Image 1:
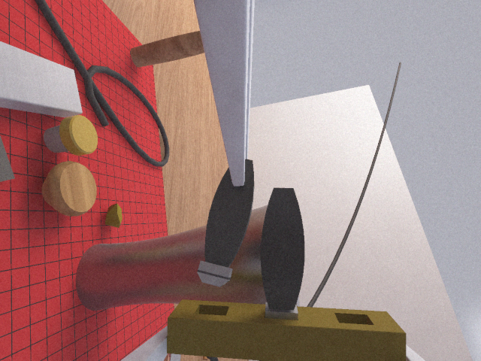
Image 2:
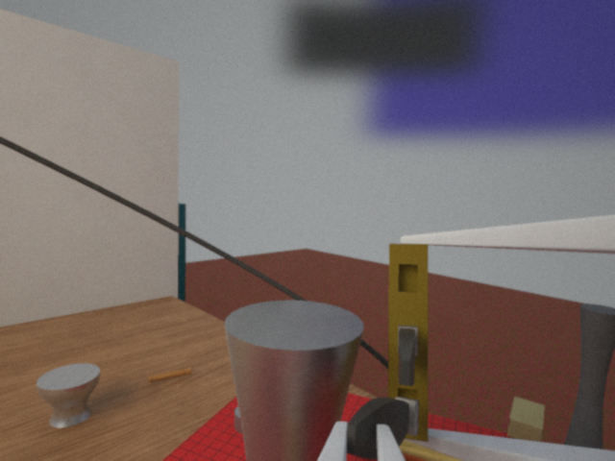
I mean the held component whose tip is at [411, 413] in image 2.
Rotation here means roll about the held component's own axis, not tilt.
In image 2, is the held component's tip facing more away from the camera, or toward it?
Away

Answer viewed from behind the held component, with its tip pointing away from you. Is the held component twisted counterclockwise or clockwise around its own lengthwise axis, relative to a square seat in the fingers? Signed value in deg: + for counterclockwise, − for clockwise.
-4

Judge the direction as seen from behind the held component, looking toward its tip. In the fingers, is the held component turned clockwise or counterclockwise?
Clockwise
